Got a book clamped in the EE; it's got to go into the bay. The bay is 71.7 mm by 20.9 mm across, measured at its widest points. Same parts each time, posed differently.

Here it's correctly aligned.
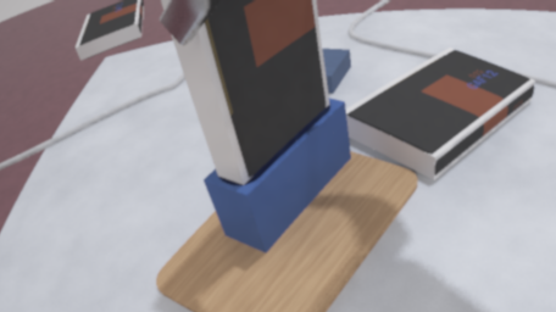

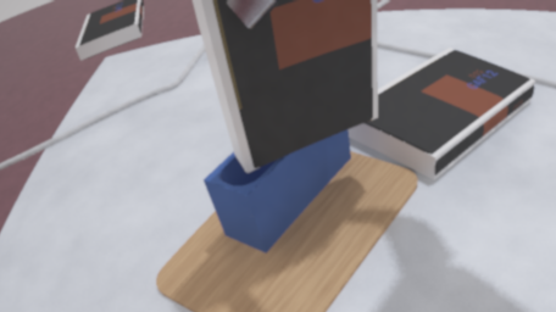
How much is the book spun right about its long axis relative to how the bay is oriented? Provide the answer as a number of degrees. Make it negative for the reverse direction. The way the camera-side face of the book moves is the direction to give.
-28.5
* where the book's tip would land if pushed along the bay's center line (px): x=308, y=136

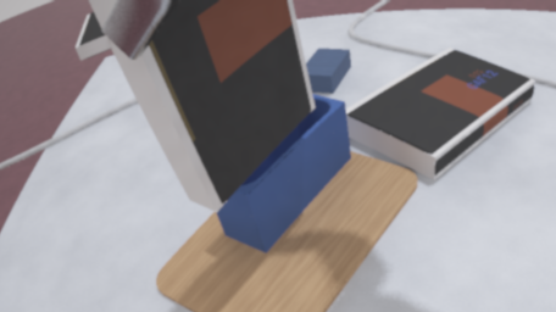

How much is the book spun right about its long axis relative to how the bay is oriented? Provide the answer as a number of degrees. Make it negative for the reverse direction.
-1.1
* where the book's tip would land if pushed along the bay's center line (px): x=261, y=172

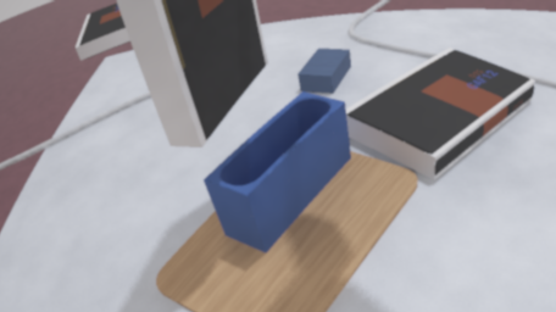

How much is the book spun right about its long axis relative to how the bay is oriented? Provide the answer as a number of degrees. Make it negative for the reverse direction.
15.7
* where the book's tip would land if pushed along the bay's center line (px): x=236, y=145

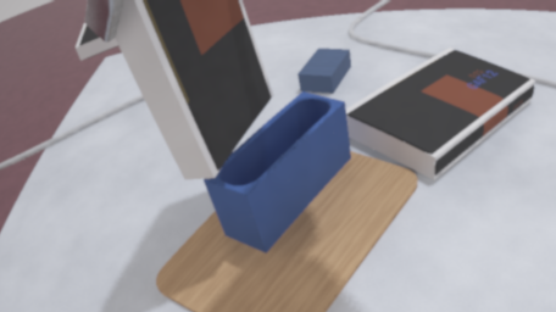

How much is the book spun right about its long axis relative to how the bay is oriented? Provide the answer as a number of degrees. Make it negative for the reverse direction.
17.0
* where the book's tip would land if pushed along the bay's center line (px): x=236, y=145

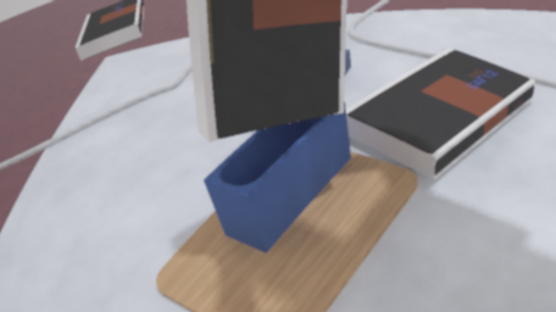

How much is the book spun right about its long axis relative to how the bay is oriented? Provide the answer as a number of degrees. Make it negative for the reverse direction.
-25.1
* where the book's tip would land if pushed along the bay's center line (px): x=277, y=135

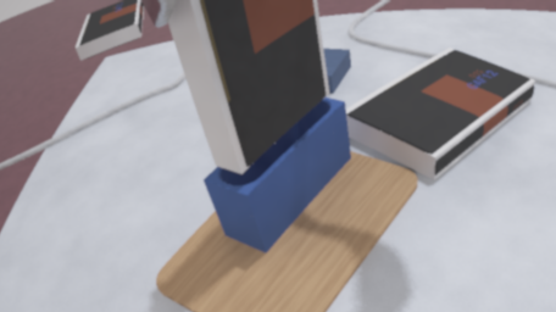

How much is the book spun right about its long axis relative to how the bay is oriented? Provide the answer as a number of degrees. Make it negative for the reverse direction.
0.0
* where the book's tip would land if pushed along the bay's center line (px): x=278, y=136

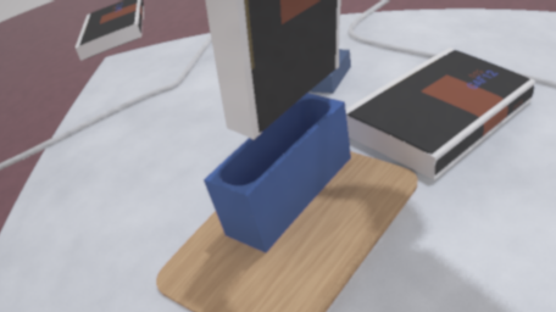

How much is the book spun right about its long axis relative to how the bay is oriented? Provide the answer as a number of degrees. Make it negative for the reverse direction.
0.0
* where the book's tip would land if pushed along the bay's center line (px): x=291, y=119
